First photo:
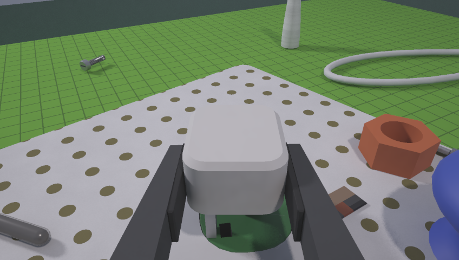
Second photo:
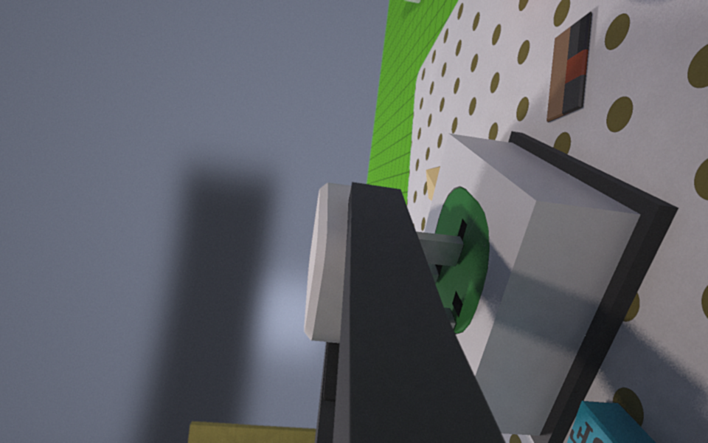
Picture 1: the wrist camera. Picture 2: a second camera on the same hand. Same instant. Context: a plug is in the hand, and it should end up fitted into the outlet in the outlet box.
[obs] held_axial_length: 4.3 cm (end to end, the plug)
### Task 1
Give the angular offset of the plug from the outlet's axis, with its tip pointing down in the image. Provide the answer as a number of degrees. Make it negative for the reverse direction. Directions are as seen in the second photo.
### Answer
0

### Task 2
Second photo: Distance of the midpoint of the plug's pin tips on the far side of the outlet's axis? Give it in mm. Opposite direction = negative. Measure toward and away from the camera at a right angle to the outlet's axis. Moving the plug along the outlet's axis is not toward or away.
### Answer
0

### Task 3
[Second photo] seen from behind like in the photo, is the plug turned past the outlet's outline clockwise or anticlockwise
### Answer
clockwise

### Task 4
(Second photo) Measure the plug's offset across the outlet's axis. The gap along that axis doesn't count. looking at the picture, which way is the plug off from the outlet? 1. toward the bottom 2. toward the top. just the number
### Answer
1
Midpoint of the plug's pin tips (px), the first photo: (235, 211)
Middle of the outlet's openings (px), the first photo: (244, 207)
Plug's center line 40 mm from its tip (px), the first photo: (235, 135)
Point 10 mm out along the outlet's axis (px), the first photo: (244, 191)
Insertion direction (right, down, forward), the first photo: [0.01, 0.83, 0.56]
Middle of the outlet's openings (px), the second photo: (454, 256)
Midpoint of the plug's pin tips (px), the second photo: (452, 271)
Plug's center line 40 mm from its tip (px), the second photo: (321, 257)
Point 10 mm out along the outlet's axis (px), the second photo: (422, 253)
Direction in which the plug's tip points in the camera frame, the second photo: [0.99, 0.12, 0.12]
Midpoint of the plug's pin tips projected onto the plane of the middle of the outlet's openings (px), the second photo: (452, 271)
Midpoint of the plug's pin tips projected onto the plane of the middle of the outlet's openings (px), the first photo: (235, 211)
